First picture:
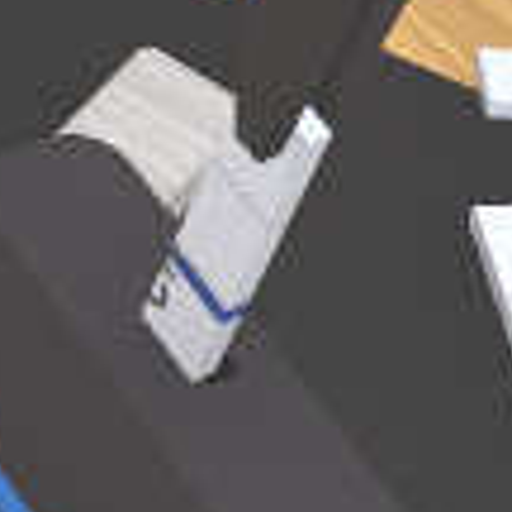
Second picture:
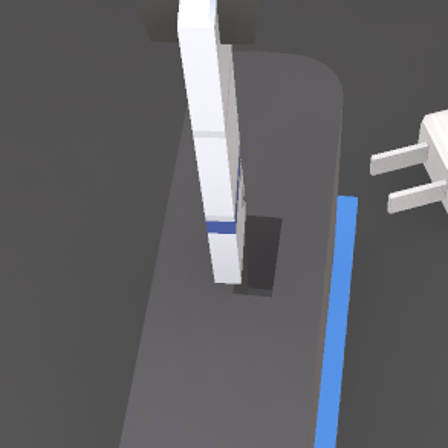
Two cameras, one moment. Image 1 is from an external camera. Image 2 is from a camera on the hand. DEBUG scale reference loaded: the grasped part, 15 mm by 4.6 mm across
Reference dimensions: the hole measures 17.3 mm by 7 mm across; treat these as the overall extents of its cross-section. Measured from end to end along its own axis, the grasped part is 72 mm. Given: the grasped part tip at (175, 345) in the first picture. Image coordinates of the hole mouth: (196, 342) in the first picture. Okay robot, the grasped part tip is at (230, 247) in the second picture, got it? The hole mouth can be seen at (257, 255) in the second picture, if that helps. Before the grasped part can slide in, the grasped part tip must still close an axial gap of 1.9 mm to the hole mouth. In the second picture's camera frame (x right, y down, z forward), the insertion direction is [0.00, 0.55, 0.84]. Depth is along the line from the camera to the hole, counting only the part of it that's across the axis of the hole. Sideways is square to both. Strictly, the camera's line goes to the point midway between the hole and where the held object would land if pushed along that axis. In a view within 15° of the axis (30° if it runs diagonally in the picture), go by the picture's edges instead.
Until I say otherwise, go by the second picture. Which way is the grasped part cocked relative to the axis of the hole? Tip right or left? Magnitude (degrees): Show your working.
Tip at (230, 247)
50 mm back along its center line: (211, 79)
If it were straight, that would be at (217, 47)
The difference has a component of 7.2 px left
At about 7.02 px/mm, that's 7.2 / 7.02 = 1.0 mm
Its rear end leans asin(1.0 / 50) = 1° that way, so its tip points right
Answer: 1° right
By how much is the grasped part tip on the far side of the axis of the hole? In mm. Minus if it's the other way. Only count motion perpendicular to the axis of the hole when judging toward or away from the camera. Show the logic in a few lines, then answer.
The second picture: tip at (230, 247), hole at (257, 255)
The first picture: tip at (175, 345), hole at (196, 342)
Let g be the gap along the axis, d the offset away from the second picture's camera, and s the offset to the right in the second picture
s ≈ -4.8 mm
In the second picture it looks 1.5 mm out along the axis: 0.57 g + 0.82 d + 0.02 s = 1.5
In the first picture it looks -3.1 mm across the axis (right is positive): -0.84 d + 0.55 s = -3.1
Solving: g = 2.0 mm, d = 0.5 mm
Answer: 0.5
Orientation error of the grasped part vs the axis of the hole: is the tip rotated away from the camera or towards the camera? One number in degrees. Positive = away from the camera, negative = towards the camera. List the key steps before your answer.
Tip at (230, 247)
50 mm back along its center line: (211, 79)
If it were straight, that would be at (217, 47)
The difference has a component of 29.5 px towards the camera
At about 5.15 px/mm, that's 29.5 / 5.15 = 5.7 mm
Its rear end leans asin(5.7 / 50) = 7° that way, so its tip points away from the camera
Answer: 7
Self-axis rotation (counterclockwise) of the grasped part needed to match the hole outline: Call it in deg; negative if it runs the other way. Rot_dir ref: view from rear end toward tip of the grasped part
-4
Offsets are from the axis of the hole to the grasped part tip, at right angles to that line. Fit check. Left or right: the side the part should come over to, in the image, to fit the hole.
Right
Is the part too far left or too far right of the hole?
left
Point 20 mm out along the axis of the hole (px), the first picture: (219, 267)
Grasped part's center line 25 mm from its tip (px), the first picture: (214, 264)
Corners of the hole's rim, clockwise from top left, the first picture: (151, 312), (184, 299), (241, 373), (207, 386)
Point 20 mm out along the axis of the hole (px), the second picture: (255, 186)
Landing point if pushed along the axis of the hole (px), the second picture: (231, 253)
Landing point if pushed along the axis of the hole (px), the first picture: (173, 352)
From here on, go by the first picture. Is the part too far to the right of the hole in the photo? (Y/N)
N
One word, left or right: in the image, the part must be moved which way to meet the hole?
right
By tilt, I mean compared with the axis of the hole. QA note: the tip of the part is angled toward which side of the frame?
Left
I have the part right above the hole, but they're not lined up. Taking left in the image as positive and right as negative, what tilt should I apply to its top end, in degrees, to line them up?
5°
